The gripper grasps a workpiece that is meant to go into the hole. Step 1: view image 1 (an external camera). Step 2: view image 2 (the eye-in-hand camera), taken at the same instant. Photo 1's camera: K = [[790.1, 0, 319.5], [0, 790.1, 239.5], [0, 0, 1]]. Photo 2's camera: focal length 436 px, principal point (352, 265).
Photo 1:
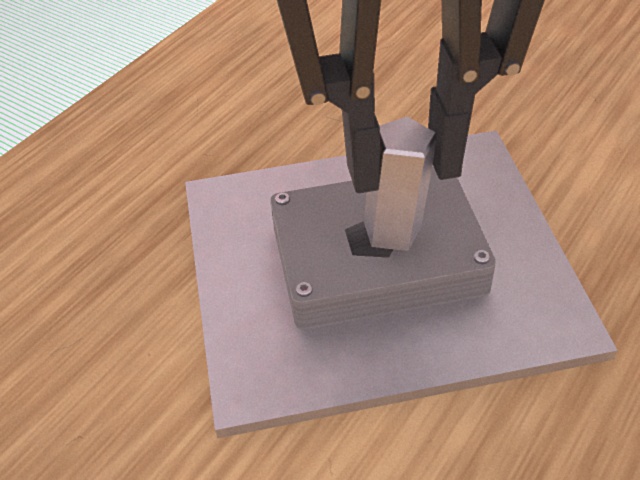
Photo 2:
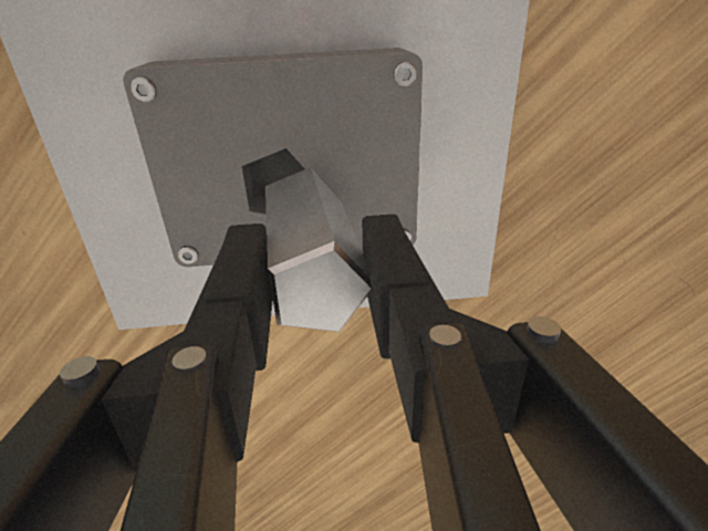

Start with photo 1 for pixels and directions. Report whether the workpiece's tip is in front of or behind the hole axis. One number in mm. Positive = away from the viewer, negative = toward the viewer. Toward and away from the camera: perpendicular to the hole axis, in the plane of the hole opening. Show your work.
Photo 1: tip at (391, 232), hole at (372, 237)
Photo 2: tip at (301, 204), hole at (278, 186)
Let g be the gap along the axis, d the offset away from photo 1's camera, and s the offset to the right in photo 1
s ≈ 7.8 mm
In photo 1 it looks 2.1 mm out along the axis: 0.68 g + 0.74 d - 0.01 s = 2.1
In photo 2 it looks 4.2 mm out along the axis: 0.35 g - 0.94 d = 4.2
Solving: g = 5.7 mm, d = -2.3 mm
Final answer: -2.3
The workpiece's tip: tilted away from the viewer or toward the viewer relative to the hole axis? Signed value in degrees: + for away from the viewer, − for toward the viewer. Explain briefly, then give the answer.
Tip at (391, 232)
50 mm back along its center line: (405, 139)
If it were straight, that would be at (394, 141)
The difference has a component of 1.8 px away from the viewer
At about 1.76 px/mm, that's 1.8 / 1.76 = 1.0 mm
Its back end leans asin(1.0 / 50) = 1° that way, so its tip points toward the viewer
Final answer: -1
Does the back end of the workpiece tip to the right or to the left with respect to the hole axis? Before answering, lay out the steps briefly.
Tip at (391, 232)
50 mm back along its center line: (405, 139)
If it were straight, that would be at (394, 141)
The difference has a component of 11.0 px to the right
At about 2.7 px/mm, that's 11.0 / 2.7 = 4.1 mm
Its back end leans asin(4.1 / 50) = 5° that way, so its tip points to the left
Final answer: right
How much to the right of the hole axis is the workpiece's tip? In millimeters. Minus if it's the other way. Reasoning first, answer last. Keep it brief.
Tip at (391, 232), hole at (372, 237)
Gap along the axis ≈ 5.8 mm
Pushed straight in, it lands at (390, 242)
Its miss has a component of 18.5 px to the right
Scale that way ≈ 2.36 px/mm
Offset = 18.5 / 2.36 = 7.8 mm
Final answer: 7.8
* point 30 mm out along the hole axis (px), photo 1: (372, 187)
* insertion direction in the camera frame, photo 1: [0.04, 0.67, 0.74]
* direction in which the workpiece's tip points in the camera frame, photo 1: [-0.04, 0.69, 0.73]
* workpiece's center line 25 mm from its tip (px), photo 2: (308, 239)
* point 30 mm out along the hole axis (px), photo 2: (272, 226)
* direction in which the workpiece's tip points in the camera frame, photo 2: [-0.18, -0.50, 0.85]
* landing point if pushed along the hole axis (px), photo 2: (301, 197)
